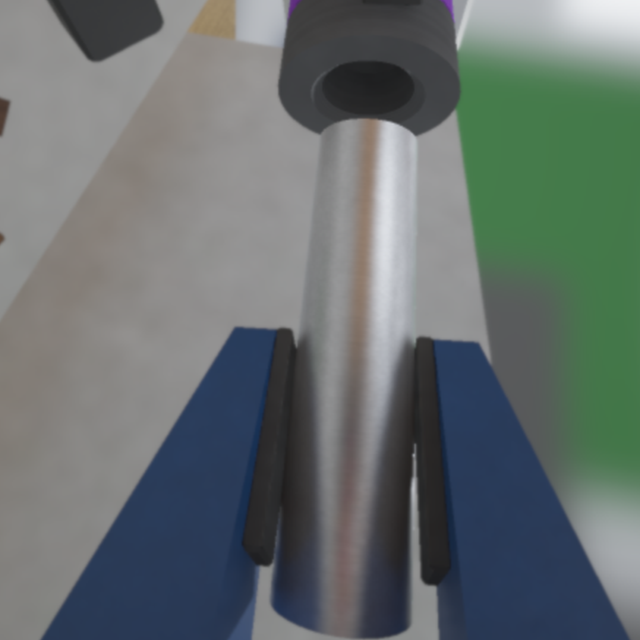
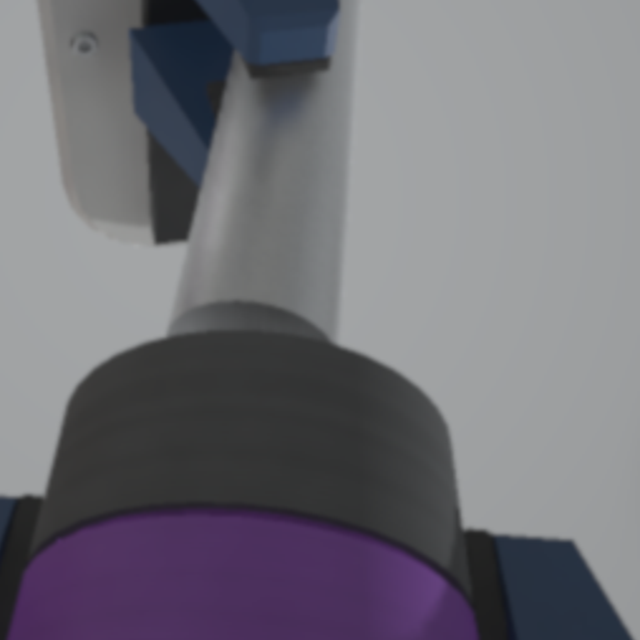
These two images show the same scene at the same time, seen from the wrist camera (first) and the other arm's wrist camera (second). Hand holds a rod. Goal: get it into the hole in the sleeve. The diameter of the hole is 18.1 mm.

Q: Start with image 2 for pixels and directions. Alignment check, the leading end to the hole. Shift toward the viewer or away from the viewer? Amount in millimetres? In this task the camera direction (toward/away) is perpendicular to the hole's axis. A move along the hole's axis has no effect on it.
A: 0 mm
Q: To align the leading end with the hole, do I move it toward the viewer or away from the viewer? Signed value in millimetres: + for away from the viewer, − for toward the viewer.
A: 0
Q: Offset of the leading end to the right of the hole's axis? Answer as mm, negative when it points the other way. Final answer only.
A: -1
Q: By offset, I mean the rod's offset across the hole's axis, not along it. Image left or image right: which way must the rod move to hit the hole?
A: Image right
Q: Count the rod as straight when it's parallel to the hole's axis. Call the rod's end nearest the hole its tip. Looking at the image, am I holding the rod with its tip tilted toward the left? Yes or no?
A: Yes
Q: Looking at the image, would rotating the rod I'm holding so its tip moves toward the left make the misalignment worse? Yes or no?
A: Yes
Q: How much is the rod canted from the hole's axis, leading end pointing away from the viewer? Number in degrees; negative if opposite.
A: 2
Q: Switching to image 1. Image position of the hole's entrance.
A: (367, 97)
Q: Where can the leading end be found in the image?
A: (367, 142)
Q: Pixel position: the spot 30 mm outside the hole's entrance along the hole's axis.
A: (363, 246)
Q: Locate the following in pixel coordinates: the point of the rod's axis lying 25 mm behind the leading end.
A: (359, 282)
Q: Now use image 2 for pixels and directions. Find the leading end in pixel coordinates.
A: (250, 356)
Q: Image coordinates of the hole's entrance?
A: (253, 450)
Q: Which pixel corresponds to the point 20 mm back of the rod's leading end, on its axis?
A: (272, 215)
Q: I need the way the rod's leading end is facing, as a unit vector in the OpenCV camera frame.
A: [-0.17, 0.69, -0.70]
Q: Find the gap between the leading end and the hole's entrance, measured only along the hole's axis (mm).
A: 11
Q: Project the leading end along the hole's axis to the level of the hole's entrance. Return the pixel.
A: (244, 451)
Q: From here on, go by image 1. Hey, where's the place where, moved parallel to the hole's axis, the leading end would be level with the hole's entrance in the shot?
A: (369, 95)
